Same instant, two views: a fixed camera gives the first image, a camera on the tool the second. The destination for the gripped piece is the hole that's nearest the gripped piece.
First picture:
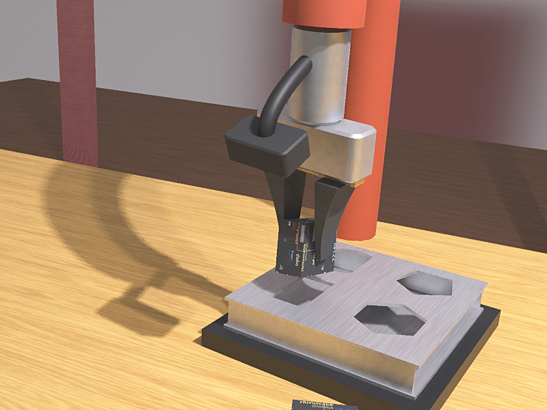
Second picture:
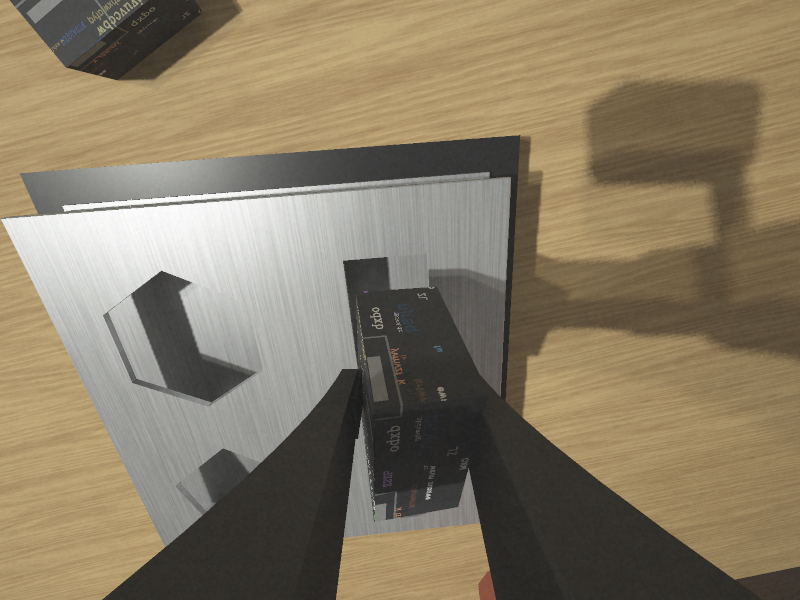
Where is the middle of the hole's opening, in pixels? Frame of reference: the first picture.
[303, 290]
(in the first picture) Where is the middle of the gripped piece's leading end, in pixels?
[305, 271]
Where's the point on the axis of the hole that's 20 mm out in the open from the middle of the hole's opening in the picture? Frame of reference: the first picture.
[304, 270]
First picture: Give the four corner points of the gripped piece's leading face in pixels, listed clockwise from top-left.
[275, 272], [308, 266], [333, 271], [300, 277]
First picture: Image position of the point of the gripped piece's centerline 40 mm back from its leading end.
[308, 229]
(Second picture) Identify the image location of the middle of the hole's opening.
[391, 325]
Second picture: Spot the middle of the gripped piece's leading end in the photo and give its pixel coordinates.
[394, 349]
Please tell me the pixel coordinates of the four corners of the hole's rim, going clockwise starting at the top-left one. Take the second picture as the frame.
[342, 260], [427, 253], [432, 381], [360, 388]
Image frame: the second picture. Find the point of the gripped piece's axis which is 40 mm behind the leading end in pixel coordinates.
[417, 439]
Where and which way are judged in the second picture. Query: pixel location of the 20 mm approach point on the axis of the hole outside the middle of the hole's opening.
[393, 349]
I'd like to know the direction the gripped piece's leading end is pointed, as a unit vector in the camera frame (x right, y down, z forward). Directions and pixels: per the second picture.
[-0.18, -0.57, 0.80]
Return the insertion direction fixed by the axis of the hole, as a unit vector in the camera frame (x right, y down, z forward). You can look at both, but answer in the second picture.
[-0.06, -0.39, 0.92]
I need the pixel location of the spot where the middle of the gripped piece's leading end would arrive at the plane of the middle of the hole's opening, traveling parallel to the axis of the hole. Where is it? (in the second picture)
[392, 327]
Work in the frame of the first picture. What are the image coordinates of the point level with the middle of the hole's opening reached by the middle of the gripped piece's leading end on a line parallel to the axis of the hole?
[303, 289]
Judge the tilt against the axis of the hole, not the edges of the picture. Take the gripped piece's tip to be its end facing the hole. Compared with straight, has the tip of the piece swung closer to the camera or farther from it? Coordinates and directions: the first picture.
closer
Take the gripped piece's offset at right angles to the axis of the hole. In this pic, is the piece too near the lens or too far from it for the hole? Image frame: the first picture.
Too far
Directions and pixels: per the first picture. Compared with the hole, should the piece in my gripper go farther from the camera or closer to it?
It should go closer to the camera.
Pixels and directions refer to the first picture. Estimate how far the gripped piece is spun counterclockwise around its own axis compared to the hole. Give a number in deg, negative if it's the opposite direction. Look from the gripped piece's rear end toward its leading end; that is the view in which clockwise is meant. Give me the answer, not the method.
-5
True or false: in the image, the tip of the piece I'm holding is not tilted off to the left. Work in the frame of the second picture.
False
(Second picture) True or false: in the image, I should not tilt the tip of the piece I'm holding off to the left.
True
